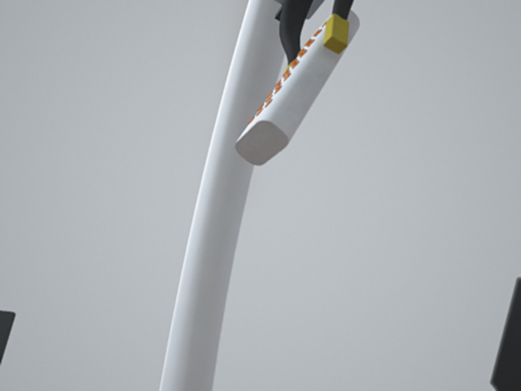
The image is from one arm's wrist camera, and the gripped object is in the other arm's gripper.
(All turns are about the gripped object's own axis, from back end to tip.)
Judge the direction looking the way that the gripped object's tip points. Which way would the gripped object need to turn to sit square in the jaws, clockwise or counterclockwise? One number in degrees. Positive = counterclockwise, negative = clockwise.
-1.7
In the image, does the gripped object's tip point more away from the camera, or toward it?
toward
